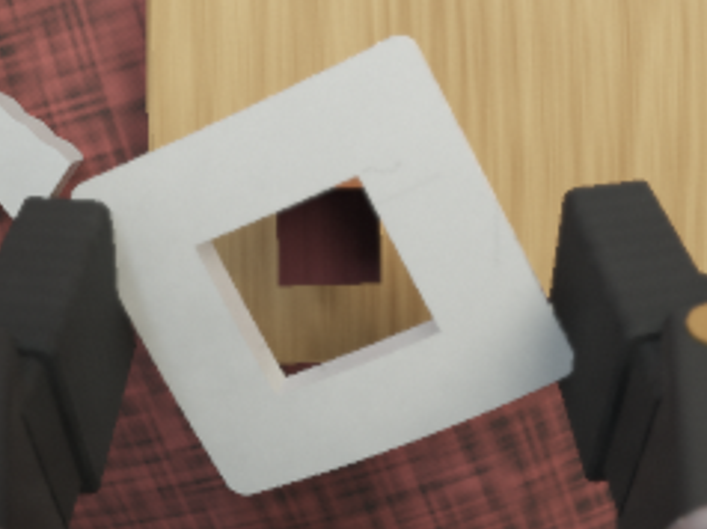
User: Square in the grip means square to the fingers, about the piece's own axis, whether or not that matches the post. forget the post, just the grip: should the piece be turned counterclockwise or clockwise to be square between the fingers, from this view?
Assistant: clockwise

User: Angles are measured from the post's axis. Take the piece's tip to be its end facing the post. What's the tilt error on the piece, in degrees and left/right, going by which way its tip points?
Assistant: 7.9° right

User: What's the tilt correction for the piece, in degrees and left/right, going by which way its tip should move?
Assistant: 7.9° left

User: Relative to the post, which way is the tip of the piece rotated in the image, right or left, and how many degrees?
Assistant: Right, 7.9 degrees

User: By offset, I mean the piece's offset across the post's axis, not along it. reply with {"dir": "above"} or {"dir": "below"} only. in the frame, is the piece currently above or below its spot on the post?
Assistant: {"dir": "below"}

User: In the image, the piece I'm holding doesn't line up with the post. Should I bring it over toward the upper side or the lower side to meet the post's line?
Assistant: upper

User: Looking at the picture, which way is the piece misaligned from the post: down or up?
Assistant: Down

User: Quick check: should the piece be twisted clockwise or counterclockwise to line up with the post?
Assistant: clockwise

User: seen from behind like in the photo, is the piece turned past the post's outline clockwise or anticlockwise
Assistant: anticlockwise

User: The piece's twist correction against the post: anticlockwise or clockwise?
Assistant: The twist correction is clockwise.

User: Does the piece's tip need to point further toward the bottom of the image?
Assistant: Yes

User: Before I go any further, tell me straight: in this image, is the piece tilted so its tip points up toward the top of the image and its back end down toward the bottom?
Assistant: Yes

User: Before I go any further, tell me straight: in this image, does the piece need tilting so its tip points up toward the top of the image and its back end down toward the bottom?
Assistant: No
